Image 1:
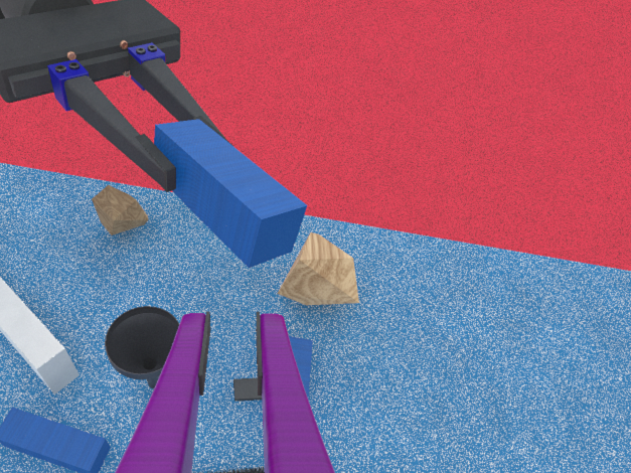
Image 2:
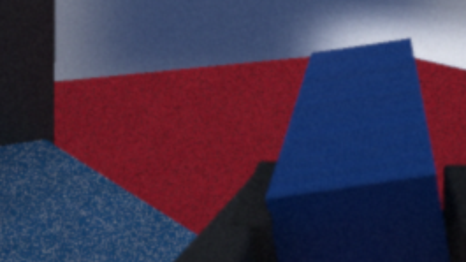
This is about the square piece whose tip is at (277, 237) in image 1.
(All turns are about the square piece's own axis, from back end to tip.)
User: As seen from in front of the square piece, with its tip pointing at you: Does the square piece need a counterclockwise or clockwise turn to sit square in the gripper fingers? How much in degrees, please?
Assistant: counterclockwise, 10.1 degrees
